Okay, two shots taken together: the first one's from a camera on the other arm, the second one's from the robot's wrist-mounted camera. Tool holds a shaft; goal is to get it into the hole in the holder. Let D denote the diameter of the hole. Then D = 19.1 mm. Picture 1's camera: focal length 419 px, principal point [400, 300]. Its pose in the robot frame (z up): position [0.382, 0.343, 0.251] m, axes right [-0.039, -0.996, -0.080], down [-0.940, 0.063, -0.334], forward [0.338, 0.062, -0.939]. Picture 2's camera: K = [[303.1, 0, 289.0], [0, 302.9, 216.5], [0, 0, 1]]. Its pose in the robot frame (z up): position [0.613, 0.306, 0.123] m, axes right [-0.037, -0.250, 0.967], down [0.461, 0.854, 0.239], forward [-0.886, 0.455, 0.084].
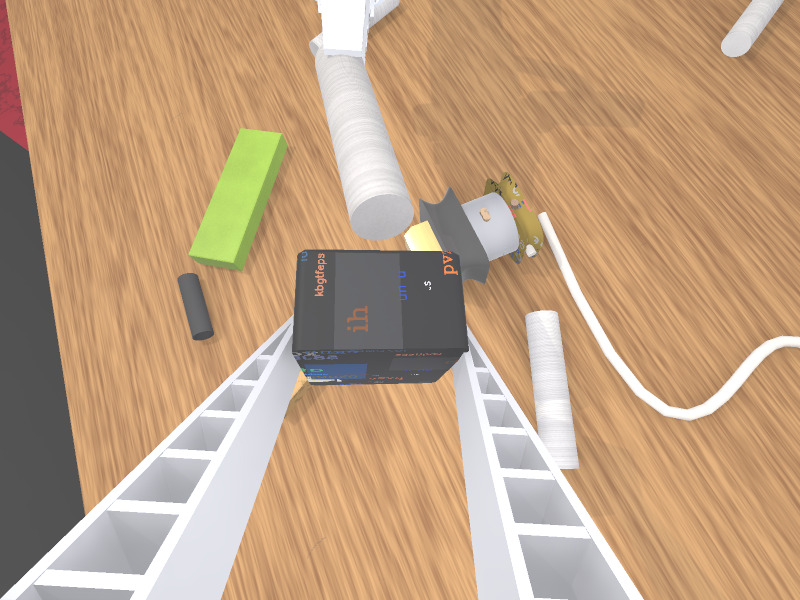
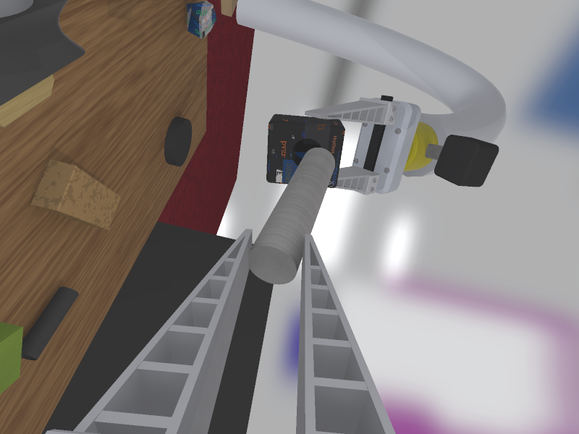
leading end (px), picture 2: [318, 162]
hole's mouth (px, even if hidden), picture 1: [381, 282]
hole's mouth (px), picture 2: [307, 154]
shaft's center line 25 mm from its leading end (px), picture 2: [309, 184]
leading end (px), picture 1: [382, 218]
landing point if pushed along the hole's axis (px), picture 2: [318, 154]
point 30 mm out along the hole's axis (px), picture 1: [379, 194]
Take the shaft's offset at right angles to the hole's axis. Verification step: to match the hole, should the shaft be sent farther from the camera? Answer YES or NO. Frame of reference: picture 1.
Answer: YES
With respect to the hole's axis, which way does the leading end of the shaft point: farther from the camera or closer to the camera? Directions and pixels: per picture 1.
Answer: closer
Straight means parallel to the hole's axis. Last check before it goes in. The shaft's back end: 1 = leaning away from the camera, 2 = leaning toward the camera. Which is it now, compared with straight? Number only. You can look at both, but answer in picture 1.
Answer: 1
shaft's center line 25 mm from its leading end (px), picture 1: [366, 161]
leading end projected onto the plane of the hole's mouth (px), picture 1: [384, 272]
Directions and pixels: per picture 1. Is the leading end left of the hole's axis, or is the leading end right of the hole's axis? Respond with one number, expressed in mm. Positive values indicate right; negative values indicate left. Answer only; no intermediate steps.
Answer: 0.7
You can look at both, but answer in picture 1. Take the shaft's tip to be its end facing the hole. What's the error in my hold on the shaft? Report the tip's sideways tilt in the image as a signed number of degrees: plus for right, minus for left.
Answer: 11°
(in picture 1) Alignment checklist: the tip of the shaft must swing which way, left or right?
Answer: left
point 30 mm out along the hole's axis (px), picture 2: [307, 169]
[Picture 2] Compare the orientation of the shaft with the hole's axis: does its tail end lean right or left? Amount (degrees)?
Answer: 14° left
